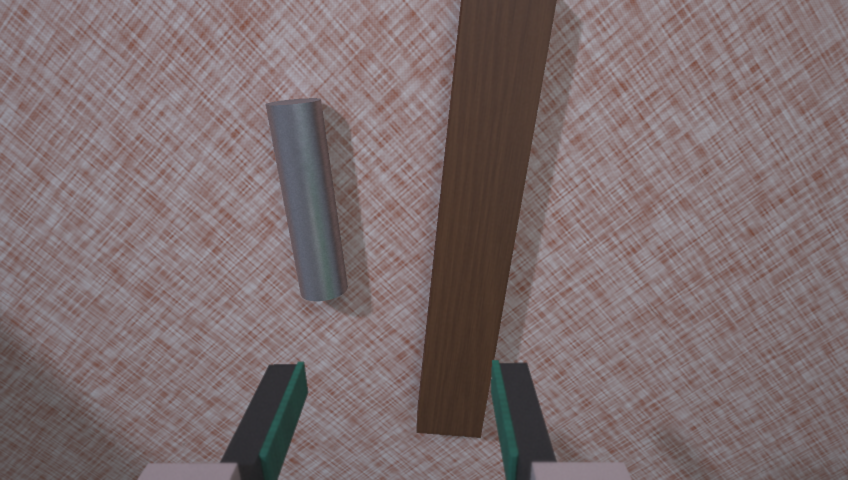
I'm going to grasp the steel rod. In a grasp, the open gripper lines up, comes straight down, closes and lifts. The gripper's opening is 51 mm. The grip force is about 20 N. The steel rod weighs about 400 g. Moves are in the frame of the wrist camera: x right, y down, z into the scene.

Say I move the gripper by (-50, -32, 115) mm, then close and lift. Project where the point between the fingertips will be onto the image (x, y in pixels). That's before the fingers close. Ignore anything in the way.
(312, 251)

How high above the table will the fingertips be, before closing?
20 mm

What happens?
It slips out of the fingers as they lift.

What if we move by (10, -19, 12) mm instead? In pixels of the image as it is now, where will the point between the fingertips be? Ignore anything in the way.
(433, 302)

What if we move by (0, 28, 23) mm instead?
(402, 440)

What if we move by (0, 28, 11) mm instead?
(400, 460)

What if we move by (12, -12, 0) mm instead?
(440, 332)

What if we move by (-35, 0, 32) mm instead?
(301, 349)

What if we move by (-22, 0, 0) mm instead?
(317, 376)

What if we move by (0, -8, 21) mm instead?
(402, 332)
